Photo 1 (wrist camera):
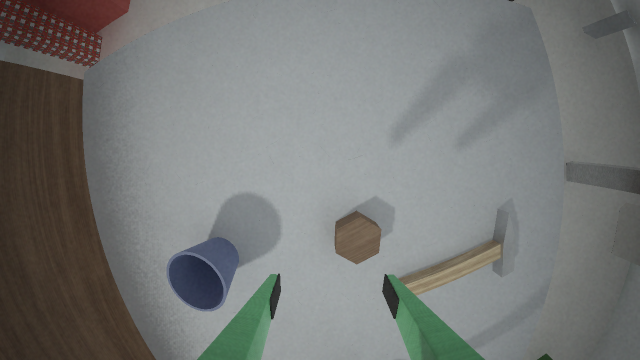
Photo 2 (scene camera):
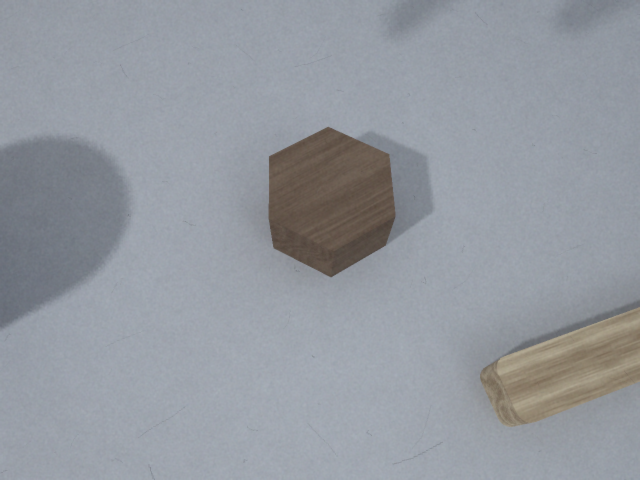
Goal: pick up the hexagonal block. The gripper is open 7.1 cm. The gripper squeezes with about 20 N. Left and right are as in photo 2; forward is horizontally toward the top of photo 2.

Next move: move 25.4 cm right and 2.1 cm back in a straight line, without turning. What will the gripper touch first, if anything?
Nothing
